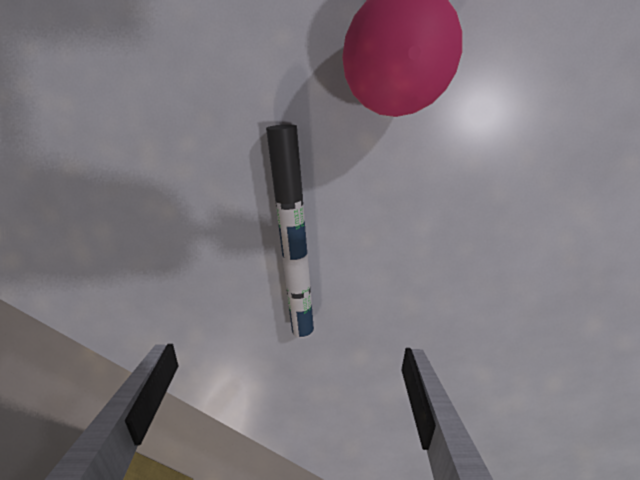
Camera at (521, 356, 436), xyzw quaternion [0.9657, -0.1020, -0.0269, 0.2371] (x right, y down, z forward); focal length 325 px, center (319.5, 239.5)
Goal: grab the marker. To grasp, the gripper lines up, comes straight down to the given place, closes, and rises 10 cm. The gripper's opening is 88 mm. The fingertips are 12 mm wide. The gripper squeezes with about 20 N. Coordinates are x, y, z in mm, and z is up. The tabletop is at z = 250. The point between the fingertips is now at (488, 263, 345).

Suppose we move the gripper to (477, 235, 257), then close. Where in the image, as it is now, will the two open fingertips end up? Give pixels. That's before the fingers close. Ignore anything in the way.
(228, 284) and (360, 287)

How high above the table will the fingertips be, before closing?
7 mm

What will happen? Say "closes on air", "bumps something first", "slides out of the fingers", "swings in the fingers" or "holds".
holds
